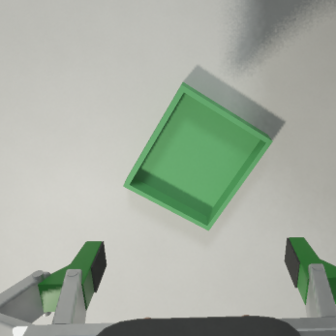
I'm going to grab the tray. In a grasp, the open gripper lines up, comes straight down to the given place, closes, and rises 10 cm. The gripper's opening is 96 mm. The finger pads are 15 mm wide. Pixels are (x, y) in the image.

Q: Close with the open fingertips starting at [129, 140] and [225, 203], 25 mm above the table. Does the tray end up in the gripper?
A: No.
